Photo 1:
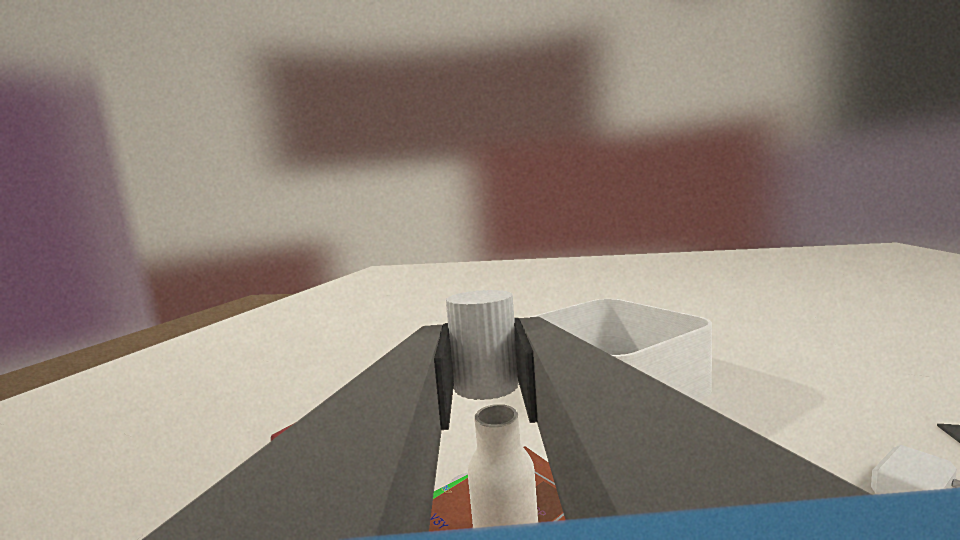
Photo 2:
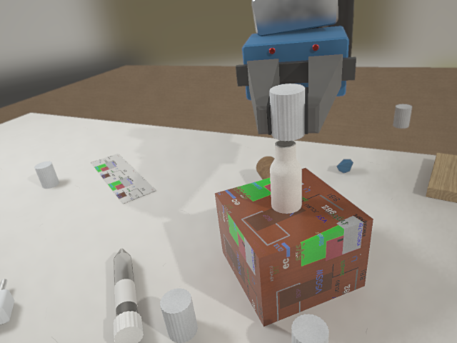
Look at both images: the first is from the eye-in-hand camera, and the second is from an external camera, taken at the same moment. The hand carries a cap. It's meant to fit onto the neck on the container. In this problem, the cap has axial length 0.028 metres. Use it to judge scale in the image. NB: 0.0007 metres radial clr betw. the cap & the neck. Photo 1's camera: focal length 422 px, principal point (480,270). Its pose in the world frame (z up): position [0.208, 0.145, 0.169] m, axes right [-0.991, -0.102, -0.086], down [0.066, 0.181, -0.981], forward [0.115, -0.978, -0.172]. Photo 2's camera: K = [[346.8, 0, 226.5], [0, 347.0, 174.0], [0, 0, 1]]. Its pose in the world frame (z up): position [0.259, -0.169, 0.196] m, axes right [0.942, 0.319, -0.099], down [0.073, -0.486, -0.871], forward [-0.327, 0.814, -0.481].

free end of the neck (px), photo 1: (496,414)
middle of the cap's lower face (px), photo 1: (486,385)
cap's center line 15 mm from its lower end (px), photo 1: (482,337)
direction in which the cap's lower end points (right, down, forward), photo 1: [0.08, 0.99, 0.13]
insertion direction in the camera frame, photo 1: [0.09, 0.98, 0.17]
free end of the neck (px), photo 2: (285,143)
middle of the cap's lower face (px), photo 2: (288,133)
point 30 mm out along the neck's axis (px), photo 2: (284,96)
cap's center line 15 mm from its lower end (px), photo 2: (287,110)
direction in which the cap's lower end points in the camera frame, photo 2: [0.12, 0.85, 0.51]
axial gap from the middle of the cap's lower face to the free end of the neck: 7.9 mm
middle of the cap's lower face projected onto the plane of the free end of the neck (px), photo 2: (288,145)
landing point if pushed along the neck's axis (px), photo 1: (488,409)

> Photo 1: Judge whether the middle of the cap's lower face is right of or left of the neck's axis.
left

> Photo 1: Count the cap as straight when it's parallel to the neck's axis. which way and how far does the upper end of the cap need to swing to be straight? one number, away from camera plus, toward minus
-2°

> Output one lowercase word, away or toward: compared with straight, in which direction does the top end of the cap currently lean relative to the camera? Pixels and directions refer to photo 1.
away

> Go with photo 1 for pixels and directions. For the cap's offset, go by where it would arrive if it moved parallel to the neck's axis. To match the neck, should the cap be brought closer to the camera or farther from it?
Closer

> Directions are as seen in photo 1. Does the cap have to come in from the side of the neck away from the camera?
Yes

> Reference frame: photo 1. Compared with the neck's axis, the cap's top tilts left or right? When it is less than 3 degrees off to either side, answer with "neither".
neither

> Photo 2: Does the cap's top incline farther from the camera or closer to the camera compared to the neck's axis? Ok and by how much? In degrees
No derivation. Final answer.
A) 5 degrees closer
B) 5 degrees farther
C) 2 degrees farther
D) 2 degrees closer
D
